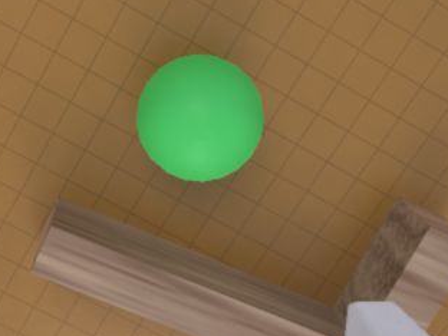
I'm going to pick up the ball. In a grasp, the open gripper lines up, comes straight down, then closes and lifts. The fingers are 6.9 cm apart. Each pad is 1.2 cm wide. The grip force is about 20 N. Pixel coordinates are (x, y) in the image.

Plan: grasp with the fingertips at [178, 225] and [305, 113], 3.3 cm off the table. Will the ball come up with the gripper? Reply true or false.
false
